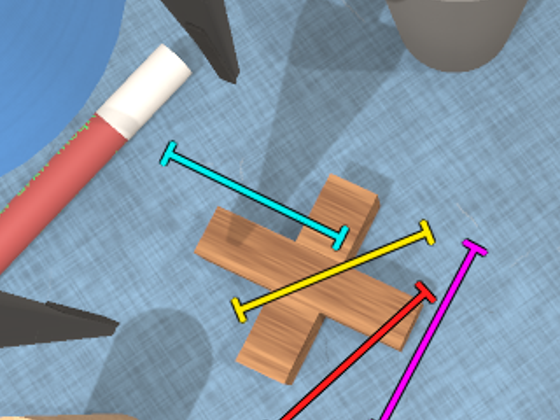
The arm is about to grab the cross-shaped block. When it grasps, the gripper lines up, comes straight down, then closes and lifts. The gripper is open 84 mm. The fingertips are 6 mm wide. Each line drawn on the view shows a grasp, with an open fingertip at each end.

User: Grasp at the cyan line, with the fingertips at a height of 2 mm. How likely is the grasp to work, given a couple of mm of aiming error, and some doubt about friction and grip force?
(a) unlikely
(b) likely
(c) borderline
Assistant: a
